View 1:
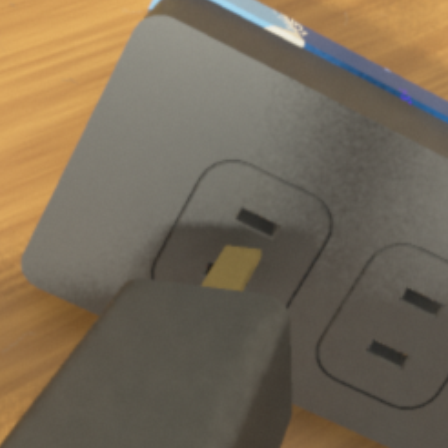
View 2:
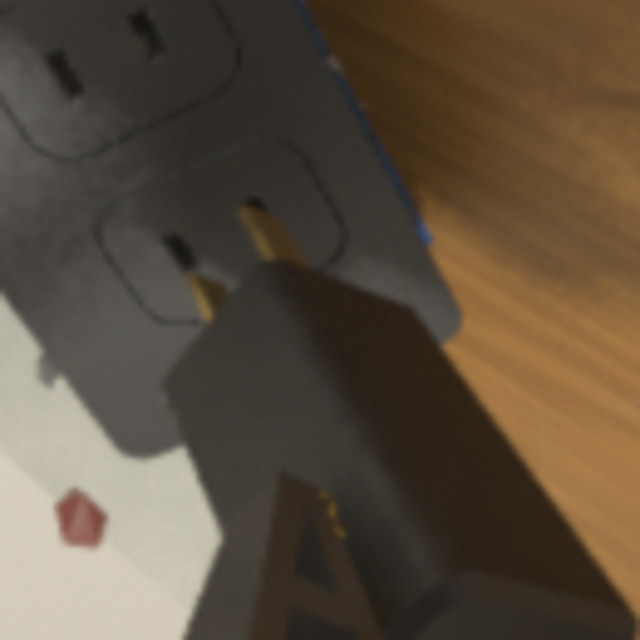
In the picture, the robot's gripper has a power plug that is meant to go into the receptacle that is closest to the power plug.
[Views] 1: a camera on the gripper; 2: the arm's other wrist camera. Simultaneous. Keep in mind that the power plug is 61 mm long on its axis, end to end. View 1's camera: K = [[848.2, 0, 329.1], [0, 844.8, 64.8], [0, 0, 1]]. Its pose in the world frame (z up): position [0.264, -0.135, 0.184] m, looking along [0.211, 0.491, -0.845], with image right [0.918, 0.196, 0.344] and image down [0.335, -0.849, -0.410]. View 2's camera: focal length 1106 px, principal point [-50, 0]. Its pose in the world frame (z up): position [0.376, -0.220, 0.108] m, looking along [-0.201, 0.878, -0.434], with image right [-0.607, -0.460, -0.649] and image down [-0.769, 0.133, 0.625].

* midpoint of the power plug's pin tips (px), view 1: [245, 281]
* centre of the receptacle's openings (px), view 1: [240, 251]
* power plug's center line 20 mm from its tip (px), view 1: [206, 354]
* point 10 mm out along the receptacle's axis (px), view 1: [234, 279]
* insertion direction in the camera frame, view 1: [0.00, -0.28, 0.96]
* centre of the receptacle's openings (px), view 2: [220, 235]
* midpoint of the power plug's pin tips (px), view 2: [230, 247]
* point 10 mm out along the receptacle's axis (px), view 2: [232, 280]
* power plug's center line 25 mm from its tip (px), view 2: [308, 385]
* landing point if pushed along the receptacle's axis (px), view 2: [222, 219]
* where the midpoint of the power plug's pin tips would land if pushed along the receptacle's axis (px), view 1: [248, 263]
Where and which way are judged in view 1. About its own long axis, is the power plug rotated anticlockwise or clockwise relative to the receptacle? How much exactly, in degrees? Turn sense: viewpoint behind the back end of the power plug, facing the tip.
29 degrees anticlockwise
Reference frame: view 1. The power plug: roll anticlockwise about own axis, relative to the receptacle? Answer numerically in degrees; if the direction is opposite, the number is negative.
+29
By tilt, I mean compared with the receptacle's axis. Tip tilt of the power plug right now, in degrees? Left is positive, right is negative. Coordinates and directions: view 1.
-11°
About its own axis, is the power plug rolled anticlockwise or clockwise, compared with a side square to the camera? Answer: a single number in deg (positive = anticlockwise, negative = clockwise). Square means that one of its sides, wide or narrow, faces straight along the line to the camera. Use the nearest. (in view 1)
+26
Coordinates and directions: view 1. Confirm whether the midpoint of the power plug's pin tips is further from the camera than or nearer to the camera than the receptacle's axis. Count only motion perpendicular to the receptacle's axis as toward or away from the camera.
further
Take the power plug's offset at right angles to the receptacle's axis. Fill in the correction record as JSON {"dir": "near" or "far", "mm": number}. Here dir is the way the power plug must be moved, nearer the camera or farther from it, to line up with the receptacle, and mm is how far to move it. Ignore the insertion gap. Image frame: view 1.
{"dir": "near", "mm": 2.2}
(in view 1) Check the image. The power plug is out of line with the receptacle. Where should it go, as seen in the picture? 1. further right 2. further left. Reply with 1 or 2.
2
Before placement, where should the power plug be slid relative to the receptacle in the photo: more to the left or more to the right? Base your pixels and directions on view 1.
It should be slid more to the left.
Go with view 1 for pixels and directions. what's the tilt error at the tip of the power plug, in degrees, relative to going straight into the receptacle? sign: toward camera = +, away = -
+5°
